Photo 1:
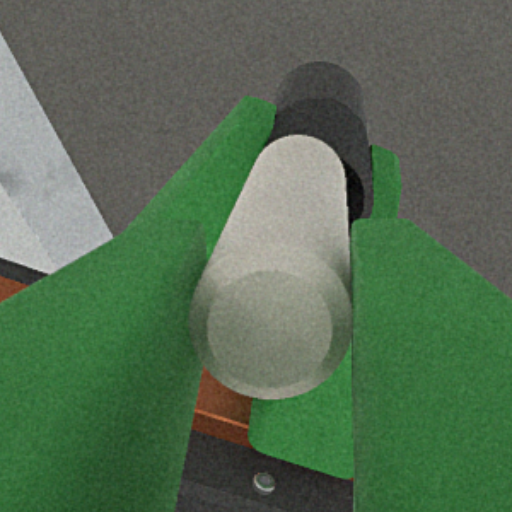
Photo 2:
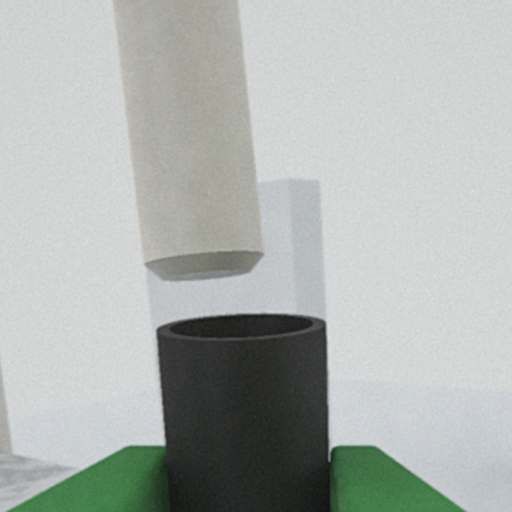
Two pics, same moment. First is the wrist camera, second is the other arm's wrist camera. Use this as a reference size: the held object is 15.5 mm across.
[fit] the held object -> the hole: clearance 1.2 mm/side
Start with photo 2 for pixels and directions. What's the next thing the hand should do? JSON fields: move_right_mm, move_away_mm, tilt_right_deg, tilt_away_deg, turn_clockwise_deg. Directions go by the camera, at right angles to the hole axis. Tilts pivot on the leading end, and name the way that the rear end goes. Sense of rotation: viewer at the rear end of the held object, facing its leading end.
{"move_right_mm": 4.1, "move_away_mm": -5.1, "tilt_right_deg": 3, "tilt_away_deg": -10, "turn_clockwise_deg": 0}
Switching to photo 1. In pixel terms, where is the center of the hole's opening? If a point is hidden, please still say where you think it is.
(314, 198)
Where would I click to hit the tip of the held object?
(298, 178)
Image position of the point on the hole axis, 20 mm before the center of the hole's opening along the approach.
(311, 249)
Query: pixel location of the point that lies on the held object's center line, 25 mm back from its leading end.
(292, 213)
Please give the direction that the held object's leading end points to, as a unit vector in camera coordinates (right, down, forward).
[-0.03, -0.19, 0.98]
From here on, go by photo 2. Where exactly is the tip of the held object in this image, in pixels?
(206, 275)
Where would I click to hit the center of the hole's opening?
(241, 325)
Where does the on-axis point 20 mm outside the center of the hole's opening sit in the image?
(233, 154)
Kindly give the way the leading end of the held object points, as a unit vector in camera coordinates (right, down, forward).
[0.10, 0.99, 0.10]
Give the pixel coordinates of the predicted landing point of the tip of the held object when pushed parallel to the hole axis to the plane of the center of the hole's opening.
(209, 320)
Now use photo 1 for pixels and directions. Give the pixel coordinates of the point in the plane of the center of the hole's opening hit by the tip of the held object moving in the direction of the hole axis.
(300, 166)
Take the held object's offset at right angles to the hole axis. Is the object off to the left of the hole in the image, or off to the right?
It's off to the left.
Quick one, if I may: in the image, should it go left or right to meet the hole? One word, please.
right
